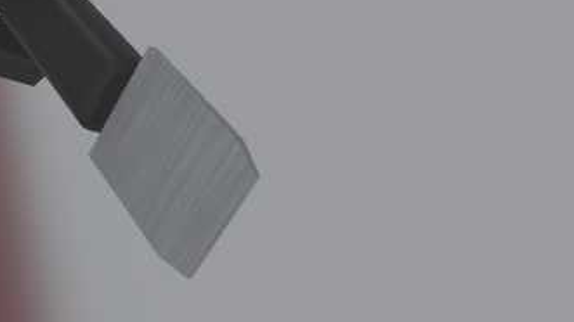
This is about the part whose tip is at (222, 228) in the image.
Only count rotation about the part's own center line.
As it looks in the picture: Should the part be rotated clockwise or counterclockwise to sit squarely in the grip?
counterclockwise
